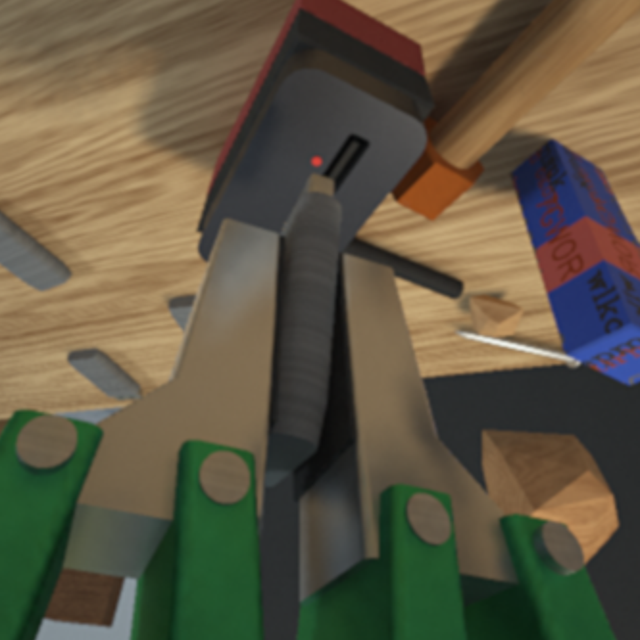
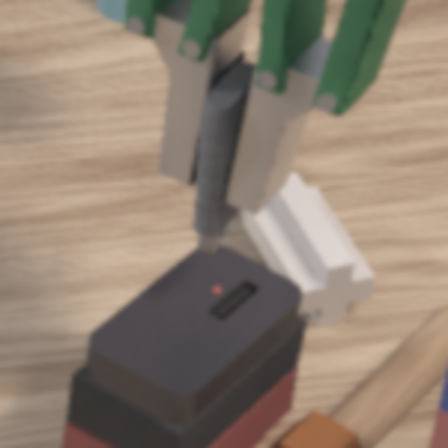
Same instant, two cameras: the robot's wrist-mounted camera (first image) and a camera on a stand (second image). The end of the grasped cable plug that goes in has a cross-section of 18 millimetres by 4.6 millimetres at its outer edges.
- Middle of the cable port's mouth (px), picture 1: x=338, y=170
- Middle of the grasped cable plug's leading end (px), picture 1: x=305, y=210
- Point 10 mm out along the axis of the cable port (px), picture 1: x=339, y=197
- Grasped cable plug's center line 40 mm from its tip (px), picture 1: x=276, y=411
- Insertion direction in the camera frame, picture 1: [0.08, -0.68, 0.73]
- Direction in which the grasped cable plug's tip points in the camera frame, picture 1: [0.14, -0.74, 0.66]
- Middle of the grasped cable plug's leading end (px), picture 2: x=220, y=231
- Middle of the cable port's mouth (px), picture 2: x=234, y=299
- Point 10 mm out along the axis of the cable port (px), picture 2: x=239, y=269
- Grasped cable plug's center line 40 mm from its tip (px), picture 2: x=231, y=107
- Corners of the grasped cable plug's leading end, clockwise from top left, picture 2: x=228, y=208, x=244, y=214, x=212, y=254, x=195, y=248
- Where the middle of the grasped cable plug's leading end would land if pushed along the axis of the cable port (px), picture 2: x=210, y=287
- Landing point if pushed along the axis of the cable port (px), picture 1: x=308, y=157

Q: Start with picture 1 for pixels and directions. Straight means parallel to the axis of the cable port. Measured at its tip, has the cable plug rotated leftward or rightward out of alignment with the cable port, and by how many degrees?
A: Rightward, 4°

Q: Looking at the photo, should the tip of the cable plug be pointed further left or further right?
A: It should be pointed further left.

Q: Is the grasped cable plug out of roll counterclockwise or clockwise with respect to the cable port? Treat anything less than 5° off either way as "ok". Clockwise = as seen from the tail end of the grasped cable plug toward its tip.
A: Counterclockwise

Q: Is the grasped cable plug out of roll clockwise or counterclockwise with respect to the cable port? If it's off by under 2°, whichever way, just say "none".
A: Counterclockwise

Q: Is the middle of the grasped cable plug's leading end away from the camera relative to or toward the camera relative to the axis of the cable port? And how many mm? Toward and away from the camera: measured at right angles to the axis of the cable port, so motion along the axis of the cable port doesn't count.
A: Toward, 3.4 mm

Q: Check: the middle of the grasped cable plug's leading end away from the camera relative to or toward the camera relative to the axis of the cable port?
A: Toward

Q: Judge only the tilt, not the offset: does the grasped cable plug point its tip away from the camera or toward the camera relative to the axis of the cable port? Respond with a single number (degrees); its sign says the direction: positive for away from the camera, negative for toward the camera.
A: -5

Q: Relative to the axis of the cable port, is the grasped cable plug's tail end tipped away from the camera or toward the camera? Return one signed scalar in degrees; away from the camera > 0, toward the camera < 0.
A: 5

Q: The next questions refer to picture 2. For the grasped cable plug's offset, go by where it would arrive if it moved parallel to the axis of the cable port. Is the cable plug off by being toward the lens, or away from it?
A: Away from the lens, 3.1 mm.

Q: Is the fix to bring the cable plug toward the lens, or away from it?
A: Toward the lens, 3.1 mm.
